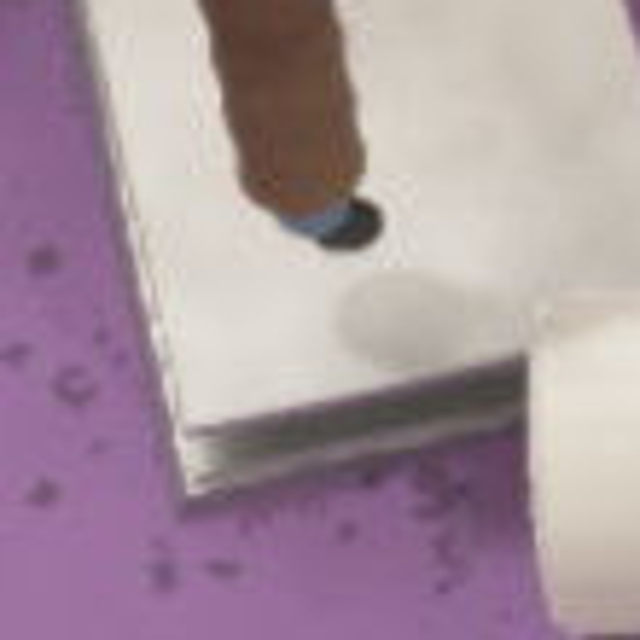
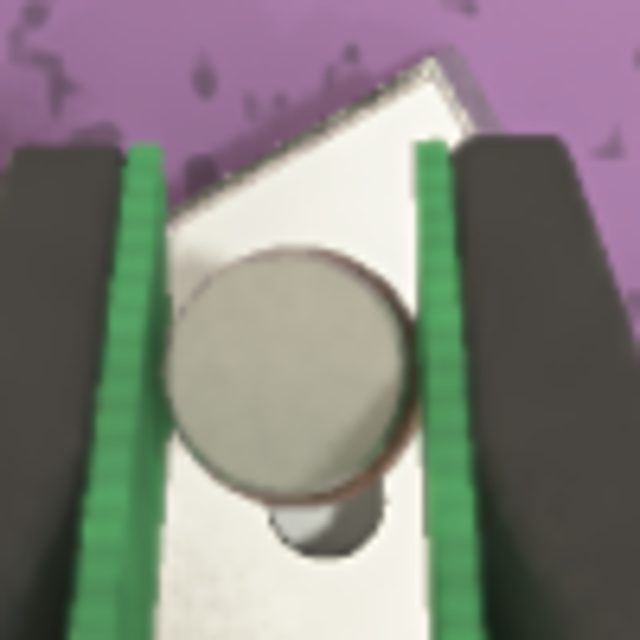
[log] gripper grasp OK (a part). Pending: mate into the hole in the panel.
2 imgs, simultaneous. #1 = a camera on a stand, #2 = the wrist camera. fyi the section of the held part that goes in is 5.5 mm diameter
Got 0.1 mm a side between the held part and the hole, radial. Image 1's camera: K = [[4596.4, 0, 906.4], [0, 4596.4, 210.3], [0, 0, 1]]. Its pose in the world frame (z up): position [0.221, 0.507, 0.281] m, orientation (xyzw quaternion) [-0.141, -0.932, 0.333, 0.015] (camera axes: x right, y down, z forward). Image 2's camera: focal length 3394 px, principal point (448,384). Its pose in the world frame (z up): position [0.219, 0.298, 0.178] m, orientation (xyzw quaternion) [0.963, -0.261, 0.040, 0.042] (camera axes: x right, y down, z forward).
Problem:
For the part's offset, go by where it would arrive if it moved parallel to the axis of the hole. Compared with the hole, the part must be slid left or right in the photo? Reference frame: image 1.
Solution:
Right
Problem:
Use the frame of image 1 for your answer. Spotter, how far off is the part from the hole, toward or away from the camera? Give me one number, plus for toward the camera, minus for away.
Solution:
+6.5 mm
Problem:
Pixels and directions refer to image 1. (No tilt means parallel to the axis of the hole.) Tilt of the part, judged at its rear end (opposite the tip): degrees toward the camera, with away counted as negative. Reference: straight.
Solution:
6°
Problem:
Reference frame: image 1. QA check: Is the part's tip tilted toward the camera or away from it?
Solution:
The tip is tilted 6° away from the camera.
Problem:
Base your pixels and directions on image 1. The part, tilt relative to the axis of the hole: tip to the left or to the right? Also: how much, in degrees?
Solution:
Right, 2 degrees
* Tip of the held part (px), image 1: (310,208)
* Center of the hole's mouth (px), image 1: (345,224)
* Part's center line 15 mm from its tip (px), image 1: (286,90)
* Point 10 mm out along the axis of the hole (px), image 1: (333,138)
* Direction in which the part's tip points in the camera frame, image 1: [0.01, 0.56, 0.83]
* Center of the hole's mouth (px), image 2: (326,501)
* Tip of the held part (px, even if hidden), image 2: (313,383)
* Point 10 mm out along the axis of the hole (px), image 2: (326,529)
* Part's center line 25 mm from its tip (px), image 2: (302,379)
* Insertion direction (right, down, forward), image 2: [-0.04, -0.10, 0.99]
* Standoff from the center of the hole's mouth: 10.0 mm
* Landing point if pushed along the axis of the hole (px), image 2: (313,363)
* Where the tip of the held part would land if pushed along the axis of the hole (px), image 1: (323,293)
